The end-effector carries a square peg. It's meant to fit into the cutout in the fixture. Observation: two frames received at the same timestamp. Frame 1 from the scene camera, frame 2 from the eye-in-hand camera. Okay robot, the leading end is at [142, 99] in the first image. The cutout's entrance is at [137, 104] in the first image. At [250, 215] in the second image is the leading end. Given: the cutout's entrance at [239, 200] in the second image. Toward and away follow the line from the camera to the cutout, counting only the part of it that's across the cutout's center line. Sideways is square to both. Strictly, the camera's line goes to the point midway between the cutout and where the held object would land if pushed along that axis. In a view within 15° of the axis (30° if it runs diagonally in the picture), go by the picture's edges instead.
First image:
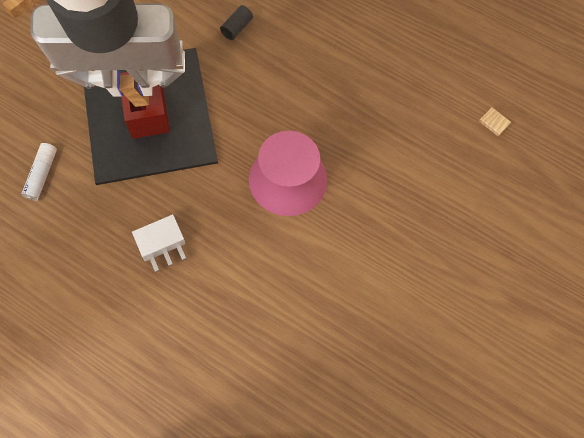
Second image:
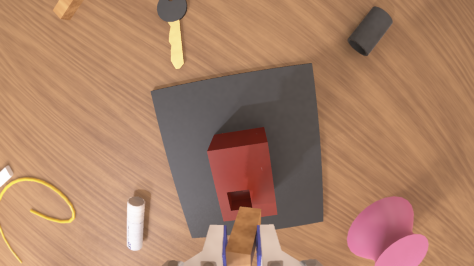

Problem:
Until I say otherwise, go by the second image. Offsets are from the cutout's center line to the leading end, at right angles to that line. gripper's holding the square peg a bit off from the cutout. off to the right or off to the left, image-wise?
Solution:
to the right
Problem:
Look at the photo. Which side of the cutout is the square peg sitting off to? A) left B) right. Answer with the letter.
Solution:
B
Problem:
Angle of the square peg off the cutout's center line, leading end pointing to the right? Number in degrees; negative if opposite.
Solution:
10
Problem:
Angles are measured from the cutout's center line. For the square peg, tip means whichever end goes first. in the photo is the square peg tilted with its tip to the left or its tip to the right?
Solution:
right
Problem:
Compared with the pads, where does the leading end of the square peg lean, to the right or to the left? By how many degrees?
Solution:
12 degrees right
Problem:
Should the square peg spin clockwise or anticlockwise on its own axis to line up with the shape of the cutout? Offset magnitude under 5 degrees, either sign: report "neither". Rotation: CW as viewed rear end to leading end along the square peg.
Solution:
Anticlockwise
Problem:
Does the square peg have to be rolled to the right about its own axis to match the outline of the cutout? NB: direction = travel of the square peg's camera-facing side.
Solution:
No
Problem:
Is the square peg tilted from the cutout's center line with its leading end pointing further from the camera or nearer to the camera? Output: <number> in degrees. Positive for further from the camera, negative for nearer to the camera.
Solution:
-7
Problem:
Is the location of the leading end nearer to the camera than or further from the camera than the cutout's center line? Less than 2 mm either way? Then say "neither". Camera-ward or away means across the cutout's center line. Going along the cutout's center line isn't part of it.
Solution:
Further
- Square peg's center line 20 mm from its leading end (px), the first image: [133, 89]
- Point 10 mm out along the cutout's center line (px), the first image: [135, 98]
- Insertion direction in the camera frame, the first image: [-0.02, 0.36, 0.93]
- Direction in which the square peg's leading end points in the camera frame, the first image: [0.15, 0.24, 0.96]
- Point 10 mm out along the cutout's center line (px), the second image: [239, 209]
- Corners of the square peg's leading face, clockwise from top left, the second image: [239, 206], [261, 208], [260, 224], [240, 222]
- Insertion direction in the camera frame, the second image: [0.04, -0.29, 0.96]
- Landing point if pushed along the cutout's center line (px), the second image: [250, 204]
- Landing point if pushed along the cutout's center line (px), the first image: [145, 106]
